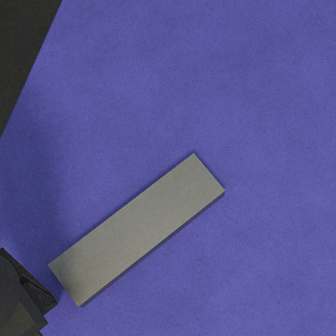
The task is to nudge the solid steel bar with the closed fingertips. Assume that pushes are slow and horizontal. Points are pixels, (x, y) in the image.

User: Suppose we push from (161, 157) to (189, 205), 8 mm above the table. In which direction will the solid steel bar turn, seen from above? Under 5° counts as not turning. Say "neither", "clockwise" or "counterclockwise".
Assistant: clockwise
